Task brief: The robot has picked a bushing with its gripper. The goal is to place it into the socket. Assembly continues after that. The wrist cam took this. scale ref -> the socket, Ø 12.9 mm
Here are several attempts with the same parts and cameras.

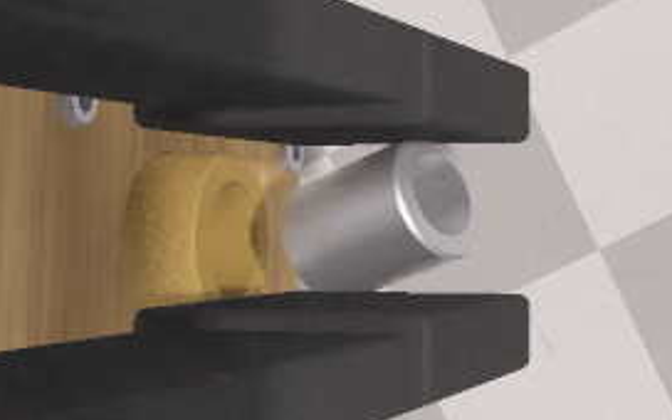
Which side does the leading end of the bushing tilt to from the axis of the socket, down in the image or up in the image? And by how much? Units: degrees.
17° down
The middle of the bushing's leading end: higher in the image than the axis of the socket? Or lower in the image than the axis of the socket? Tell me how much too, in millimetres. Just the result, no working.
0.1 mm lower
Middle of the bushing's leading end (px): [328, 241]

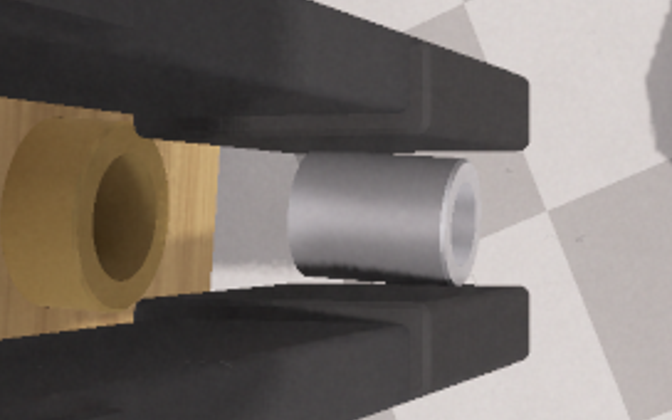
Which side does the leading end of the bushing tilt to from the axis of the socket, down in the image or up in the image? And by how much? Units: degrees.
0°
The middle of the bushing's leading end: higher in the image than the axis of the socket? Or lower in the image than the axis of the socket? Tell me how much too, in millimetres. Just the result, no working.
1.8 mm higher
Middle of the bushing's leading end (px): [313, 213]

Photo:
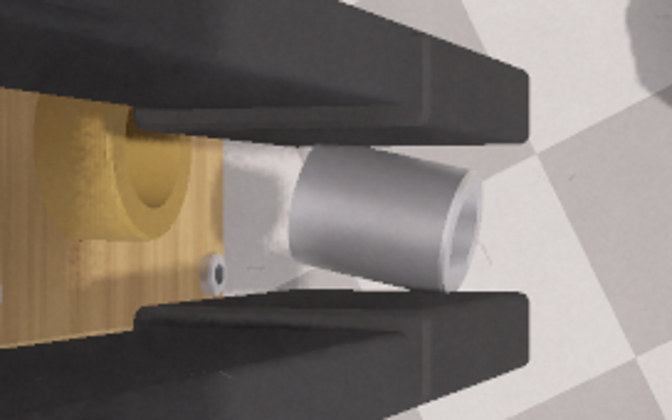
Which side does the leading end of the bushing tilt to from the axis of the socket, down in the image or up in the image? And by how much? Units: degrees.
12° up
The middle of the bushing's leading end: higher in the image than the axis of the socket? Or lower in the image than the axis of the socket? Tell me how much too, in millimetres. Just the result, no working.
5.7 mm lower
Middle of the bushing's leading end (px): [314, 201]
